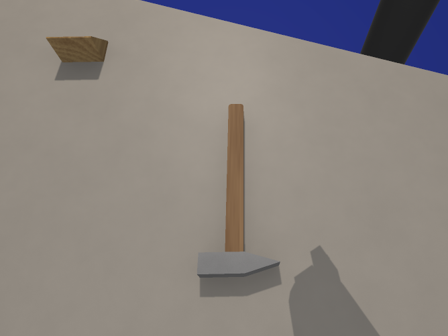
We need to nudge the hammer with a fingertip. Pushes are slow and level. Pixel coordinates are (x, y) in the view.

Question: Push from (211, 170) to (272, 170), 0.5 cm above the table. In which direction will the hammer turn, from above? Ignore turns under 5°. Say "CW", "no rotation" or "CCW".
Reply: CW
